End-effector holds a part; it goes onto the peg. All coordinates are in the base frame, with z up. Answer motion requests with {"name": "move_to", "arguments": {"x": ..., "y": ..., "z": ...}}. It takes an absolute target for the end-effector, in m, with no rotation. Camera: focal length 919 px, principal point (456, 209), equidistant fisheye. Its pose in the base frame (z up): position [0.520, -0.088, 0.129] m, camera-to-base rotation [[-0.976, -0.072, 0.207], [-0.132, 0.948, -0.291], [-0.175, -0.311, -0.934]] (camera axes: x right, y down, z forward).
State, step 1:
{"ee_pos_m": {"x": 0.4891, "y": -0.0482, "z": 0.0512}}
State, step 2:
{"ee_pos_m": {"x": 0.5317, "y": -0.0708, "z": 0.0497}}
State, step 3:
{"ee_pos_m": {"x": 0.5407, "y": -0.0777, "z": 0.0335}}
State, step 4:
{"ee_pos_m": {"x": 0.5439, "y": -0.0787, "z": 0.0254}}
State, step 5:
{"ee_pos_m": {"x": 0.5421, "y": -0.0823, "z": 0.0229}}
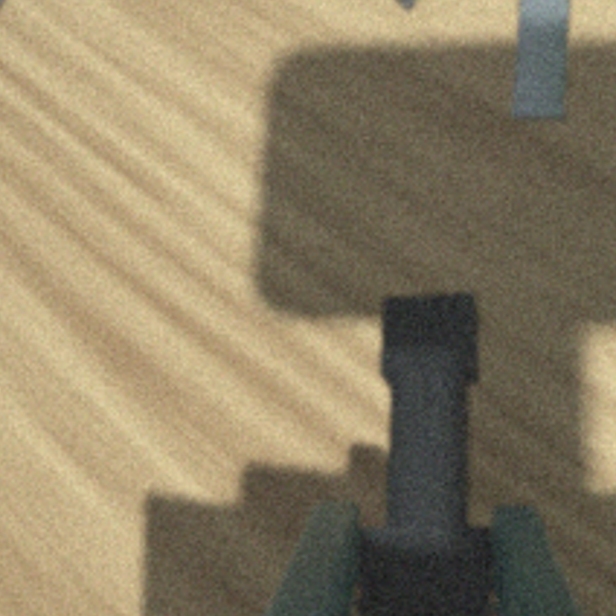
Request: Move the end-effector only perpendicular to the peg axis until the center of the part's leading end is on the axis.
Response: {"name": "move_to", "arguments": {"x": 0.5304, "y": -0.0828, "z": 0.0225}}

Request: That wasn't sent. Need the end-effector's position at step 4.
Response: {"x": 0.5439, "y": -0.0787, "z": 0.0254}

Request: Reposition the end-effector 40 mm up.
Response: {"name": "move_to", "arguments": {"x": 0.5421, "y": -0.0823, "z": 0.0629}}
